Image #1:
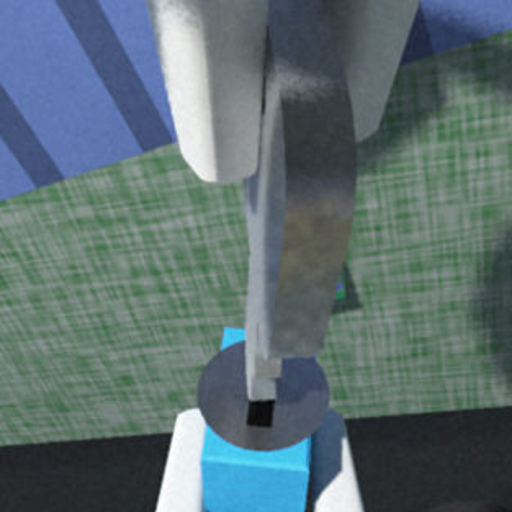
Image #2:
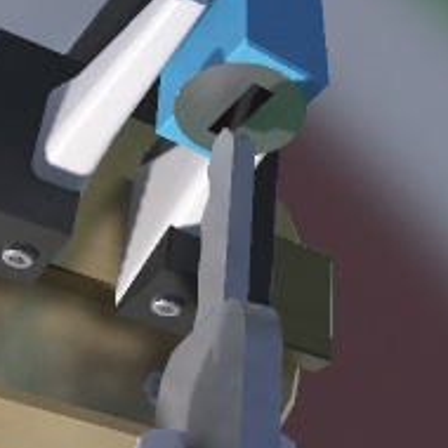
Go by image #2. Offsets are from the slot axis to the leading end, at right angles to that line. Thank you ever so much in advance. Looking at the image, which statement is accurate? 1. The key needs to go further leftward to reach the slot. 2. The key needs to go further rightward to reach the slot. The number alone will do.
2

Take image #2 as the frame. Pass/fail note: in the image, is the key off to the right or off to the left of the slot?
Off to the left

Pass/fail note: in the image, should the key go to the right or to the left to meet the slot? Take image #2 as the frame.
To the right

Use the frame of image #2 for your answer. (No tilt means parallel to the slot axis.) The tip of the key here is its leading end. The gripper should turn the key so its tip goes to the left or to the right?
So the tip goes to the left.

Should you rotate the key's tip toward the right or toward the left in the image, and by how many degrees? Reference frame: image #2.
Toward the left, 2°

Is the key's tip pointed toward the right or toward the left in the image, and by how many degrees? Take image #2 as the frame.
Toward the right, 2°

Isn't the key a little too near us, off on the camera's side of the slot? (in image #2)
No

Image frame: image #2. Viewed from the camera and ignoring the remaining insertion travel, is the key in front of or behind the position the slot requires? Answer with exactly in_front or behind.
behind

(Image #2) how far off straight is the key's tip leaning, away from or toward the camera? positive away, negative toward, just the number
-9°

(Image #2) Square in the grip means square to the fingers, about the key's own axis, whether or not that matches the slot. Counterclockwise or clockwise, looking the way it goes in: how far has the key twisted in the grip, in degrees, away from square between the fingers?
clockwise, 22 degrees

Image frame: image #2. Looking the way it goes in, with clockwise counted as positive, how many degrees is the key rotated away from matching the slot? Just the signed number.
-12

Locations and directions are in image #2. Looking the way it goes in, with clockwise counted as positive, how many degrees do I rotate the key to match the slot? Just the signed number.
+12

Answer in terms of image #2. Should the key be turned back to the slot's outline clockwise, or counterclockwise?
clockwise
